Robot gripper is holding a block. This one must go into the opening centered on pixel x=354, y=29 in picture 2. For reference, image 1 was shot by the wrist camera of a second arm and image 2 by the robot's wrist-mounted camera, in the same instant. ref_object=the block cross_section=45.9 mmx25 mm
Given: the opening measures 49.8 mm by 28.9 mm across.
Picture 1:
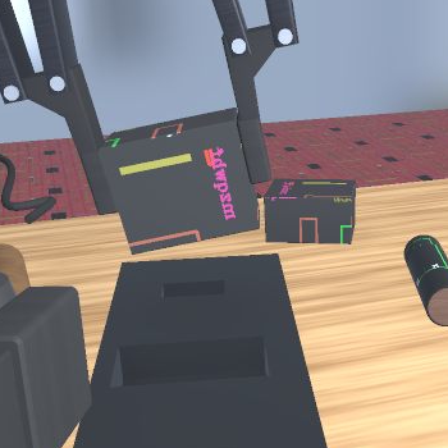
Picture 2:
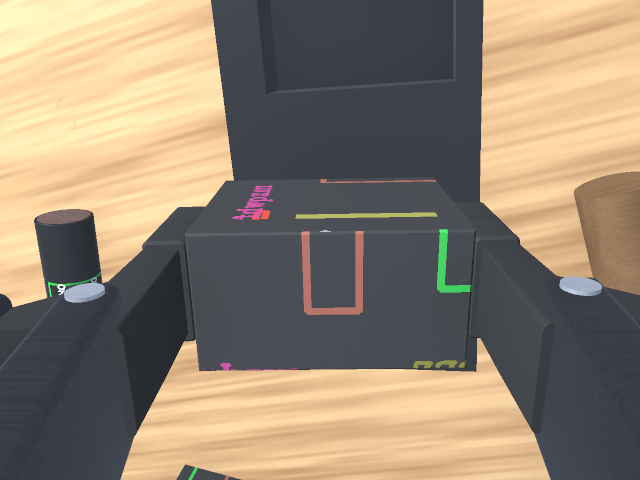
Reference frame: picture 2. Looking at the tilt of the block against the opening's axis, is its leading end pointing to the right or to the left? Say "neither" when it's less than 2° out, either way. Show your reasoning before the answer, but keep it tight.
Leading end at [329, 232]
30 mm back along its center line: [330, 284]
If it were straight, that would be at [301, 284]
The difference has a component of 28.3 px to the right
At about 5.51 px/mm, that's 28.3 / 5.51 = 5.1 mm
Its rear end leans asin(5.1 / 30) = 10° that way, so its leading end points to the left
So: Left
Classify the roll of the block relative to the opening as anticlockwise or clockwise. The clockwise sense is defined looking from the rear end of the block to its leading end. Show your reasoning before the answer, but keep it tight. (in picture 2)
Across its leading end, its midline runs from [230, 233] to [430, 230]
Matched to the opening, that would run from [230, 238] to [430, 225]
So it's rolled about 3° clockwise
So: Clockwise
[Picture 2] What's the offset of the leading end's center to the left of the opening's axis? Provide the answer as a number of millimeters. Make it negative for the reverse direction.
+1.0
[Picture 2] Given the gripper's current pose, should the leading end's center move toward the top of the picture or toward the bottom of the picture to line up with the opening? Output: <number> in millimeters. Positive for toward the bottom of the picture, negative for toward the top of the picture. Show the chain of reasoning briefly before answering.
Leading end at [329, 232], opening at [354, 29]
Gap along the axis ≈ 30.1 mm
Pushed straight in, it lands at [347, 198]
Its miss has a component of 168.6 px toward the bottom of the picture
Scale that way ≈ 3.81 px/mm
Offset = 168.6 / 3.81 = 44.3 mm
So: -44.3
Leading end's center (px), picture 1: [198, 230]
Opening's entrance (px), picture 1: [191, 360]
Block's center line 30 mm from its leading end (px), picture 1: [176, 150]
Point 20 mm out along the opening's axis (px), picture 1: [186, 304]
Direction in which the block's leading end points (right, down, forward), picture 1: [0.18, 0.88, 0.44]
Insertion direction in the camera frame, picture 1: [0.01, 0.90, 0.43]
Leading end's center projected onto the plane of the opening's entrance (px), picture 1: [204, 306]
